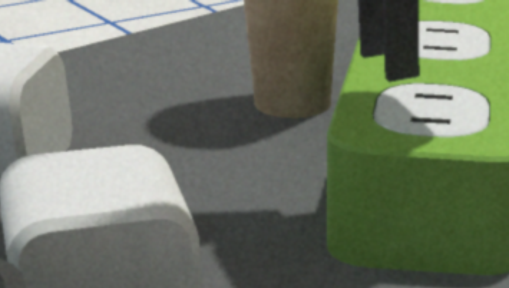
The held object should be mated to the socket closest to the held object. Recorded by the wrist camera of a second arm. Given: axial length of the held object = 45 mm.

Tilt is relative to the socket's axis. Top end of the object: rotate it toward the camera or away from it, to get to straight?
Away

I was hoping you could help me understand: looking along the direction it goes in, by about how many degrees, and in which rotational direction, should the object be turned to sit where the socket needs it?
26° clockwise

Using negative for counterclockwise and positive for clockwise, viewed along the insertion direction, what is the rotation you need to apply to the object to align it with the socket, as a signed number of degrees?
+26°

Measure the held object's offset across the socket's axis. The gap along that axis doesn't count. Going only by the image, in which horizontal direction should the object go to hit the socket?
Rightward

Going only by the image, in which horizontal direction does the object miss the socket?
Leftward

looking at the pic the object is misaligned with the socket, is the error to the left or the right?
to the left

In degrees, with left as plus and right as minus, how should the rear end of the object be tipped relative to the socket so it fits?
-3°

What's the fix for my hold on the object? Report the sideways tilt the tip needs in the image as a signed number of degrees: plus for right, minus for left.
-3°
